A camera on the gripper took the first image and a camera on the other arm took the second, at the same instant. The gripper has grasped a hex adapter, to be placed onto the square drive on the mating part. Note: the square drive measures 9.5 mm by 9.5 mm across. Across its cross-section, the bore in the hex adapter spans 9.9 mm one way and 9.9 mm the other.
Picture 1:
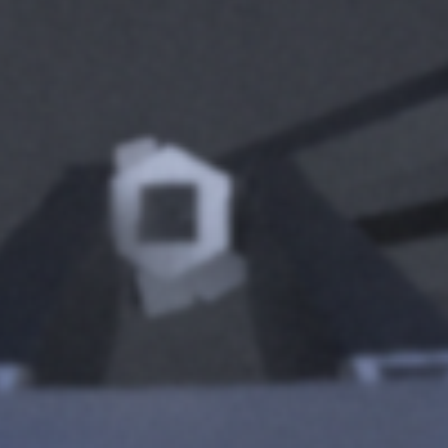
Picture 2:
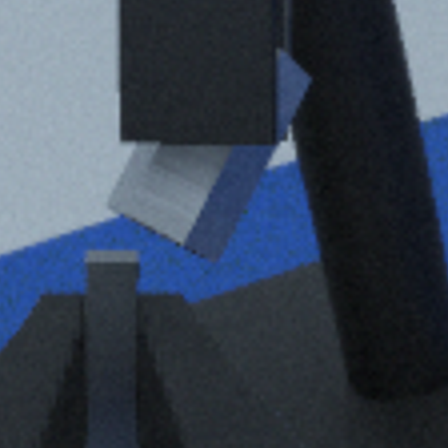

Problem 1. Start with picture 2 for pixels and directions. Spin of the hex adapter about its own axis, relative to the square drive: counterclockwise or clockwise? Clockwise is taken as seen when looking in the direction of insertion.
clockwise

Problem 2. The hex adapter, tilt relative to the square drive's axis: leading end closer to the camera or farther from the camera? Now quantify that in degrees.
11° closer

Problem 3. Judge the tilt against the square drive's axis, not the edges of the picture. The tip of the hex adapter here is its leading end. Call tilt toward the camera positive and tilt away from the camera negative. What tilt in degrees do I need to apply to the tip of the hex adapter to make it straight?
-11°

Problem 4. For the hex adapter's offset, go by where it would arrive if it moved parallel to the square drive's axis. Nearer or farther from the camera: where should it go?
farther

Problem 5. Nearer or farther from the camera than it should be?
nearer

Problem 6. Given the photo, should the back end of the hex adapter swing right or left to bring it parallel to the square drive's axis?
left

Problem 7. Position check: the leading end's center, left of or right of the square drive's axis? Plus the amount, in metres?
0.0083 m right

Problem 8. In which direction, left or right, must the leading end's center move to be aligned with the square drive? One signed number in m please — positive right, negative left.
-0.0083
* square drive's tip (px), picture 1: [165, 288]
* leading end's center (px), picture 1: [209, 244]
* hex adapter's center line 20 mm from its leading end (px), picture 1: [188, 227]
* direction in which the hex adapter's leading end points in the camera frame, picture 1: [0.23, 0.17, 0.96]
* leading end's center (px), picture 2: [160, 235]
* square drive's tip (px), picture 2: [112, 255]
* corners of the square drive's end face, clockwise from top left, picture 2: [86, 250], [137, 250], [139, 261], [84, 261]
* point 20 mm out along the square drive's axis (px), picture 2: [112, 143]
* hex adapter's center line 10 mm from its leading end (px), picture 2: [187, 182]
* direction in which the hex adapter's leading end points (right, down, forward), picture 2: [-0.46, 0.88, 0.09]
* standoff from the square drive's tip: 0.0058 m
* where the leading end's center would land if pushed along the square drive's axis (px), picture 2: [159, 269]
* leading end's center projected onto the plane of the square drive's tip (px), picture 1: [206, 235]

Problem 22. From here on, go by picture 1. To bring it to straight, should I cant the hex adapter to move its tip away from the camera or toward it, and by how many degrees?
Tip toward the camera, 28°

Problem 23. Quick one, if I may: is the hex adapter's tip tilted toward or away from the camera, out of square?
Away
